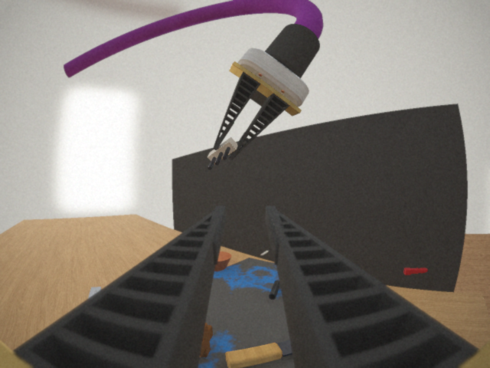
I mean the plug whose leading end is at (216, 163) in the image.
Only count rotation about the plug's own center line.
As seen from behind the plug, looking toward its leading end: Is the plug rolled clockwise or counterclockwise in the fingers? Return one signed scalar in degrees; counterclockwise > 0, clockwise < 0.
15.5

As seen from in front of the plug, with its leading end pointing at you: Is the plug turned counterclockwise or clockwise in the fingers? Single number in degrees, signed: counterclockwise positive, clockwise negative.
-15.5

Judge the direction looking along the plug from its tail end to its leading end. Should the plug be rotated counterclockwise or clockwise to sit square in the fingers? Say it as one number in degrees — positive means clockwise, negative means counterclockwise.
15.5

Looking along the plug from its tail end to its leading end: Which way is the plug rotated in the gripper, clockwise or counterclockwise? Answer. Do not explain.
counterclockwise
